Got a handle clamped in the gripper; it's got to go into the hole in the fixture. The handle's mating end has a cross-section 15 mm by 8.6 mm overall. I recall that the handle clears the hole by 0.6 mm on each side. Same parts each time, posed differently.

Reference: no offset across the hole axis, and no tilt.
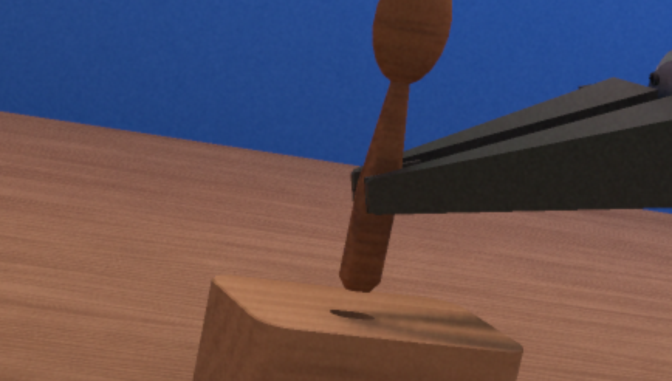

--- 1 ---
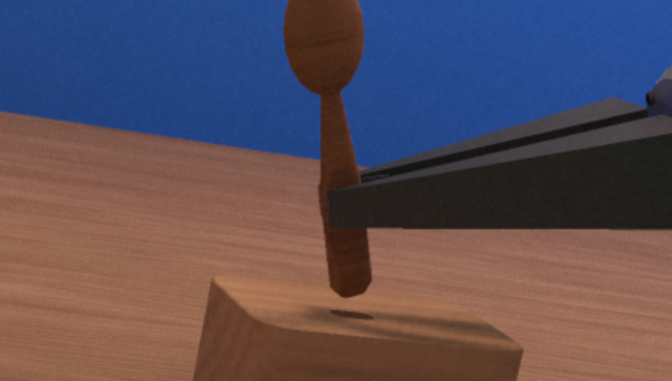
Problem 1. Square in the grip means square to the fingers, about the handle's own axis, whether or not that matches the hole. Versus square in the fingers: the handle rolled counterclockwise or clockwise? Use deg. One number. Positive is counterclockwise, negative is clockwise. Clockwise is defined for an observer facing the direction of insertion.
+9

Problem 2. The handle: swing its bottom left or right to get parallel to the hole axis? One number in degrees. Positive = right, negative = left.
-16

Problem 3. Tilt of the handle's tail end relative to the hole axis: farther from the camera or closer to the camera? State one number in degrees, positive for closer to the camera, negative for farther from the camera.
+13

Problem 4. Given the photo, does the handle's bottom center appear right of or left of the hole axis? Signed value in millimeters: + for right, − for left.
-1
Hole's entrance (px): [352, 314]

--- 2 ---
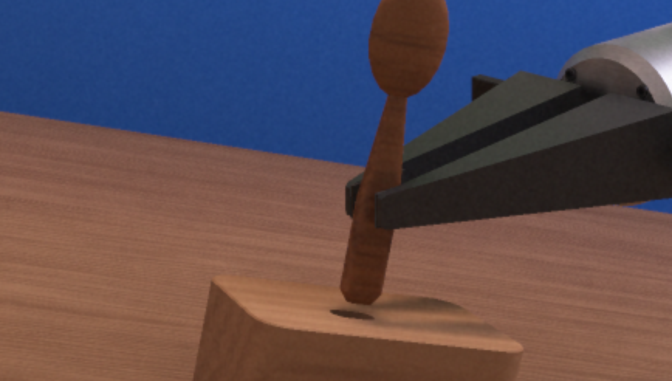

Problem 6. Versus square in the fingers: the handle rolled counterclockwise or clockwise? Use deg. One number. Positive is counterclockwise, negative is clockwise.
-24

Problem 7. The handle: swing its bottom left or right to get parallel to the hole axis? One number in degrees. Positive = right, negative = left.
-1

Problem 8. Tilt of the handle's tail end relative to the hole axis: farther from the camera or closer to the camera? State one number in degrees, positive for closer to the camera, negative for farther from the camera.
-1

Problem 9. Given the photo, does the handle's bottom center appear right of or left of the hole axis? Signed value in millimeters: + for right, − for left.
+1
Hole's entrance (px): [352, 314]

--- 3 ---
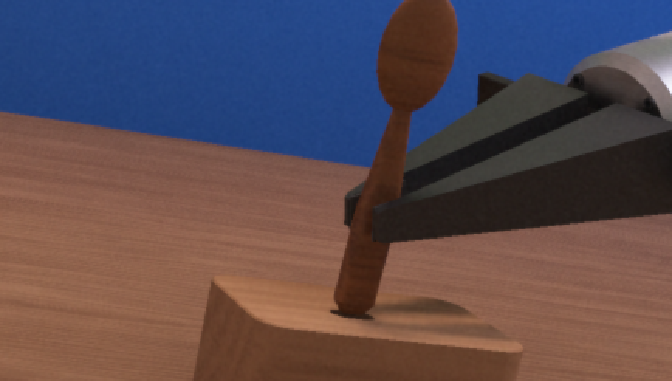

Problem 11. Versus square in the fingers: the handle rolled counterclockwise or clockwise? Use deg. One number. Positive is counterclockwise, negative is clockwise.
-19

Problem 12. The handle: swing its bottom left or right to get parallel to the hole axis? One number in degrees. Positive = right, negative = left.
+2

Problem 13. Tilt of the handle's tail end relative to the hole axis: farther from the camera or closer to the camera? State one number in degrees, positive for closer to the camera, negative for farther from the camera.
+3

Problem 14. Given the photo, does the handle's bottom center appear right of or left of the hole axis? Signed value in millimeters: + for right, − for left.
-1
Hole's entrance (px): [352, 314]

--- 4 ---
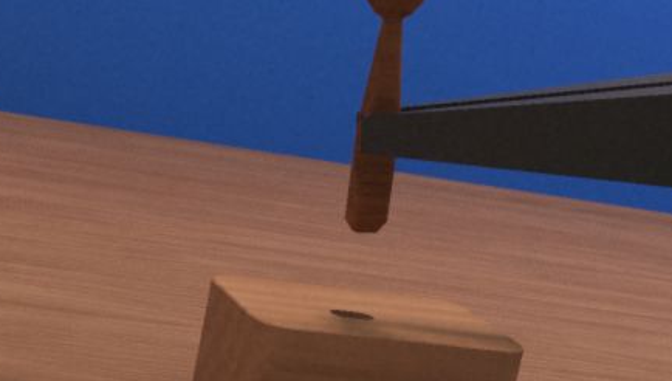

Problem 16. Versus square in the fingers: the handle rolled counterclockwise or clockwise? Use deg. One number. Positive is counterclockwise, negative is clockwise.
+19

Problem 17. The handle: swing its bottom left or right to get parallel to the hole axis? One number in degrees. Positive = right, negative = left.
-4

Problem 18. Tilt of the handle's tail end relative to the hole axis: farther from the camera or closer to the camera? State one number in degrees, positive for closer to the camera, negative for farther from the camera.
+6

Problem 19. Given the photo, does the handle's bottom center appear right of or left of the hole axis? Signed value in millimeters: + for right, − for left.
-2
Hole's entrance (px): [352, 314]

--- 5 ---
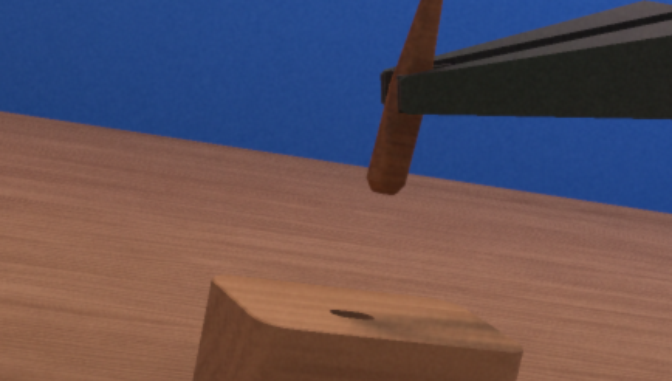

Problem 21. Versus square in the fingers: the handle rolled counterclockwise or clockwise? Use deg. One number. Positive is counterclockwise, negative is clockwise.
+18

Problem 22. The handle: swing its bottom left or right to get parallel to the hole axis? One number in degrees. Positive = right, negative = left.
+3

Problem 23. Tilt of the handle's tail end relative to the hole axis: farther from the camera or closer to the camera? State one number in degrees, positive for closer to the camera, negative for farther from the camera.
-1

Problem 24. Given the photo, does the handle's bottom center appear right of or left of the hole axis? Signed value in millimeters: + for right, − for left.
+2
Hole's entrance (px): [352, 314]

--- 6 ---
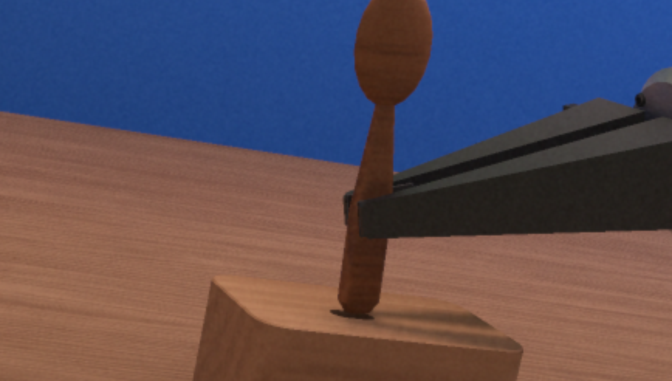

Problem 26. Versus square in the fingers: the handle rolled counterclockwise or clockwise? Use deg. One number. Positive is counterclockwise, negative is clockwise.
0

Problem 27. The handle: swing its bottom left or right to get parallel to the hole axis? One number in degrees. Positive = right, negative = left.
-4

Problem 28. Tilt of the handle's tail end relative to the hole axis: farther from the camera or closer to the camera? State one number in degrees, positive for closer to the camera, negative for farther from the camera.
+3

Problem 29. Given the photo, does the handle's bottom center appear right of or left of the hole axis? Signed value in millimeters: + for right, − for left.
+1
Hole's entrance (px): [352, 314]

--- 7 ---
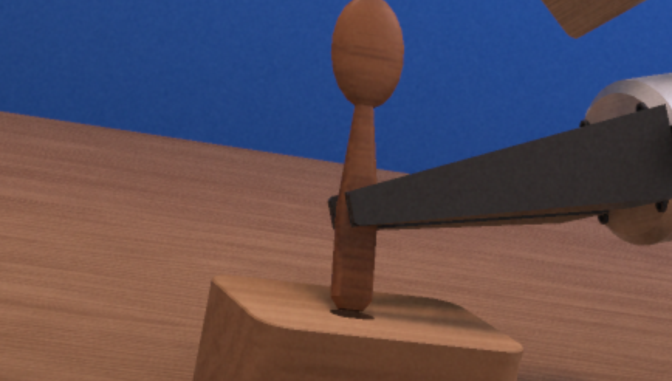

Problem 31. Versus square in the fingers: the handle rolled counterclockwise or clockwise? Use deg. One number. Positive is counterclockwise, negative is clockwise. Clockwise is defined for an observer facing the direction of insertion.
-5

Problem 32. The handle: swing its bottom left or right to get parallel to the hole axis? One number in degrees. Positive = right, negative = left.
-8

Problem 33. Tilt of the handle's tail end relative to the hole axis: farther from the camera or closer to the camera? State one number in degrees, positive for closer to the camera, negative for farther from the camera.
-20

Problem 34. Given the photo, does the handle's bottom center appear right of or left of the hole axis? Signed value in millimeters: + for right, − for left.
-1
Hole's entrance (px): [352, 314]
